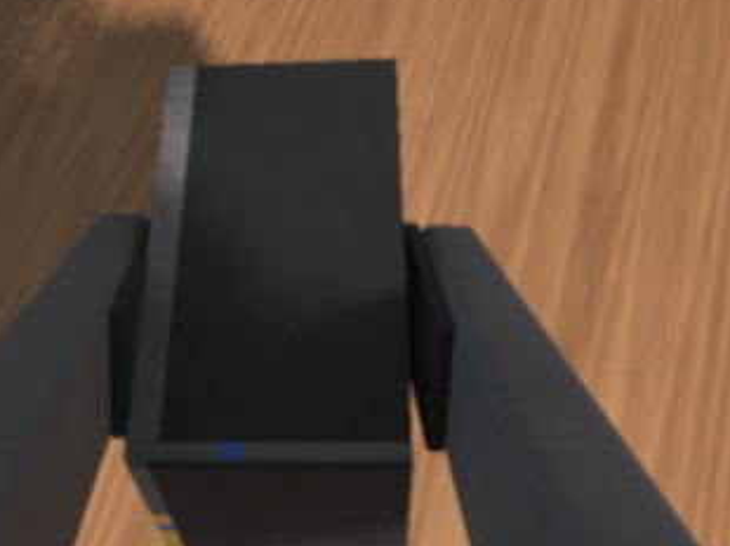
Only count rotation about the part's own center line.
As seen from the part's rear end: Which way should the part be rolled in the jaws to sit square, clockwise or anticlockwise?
Clockwise
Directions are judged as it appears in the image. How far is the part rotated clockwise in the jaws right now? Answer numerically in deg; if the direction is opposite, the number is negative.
-5
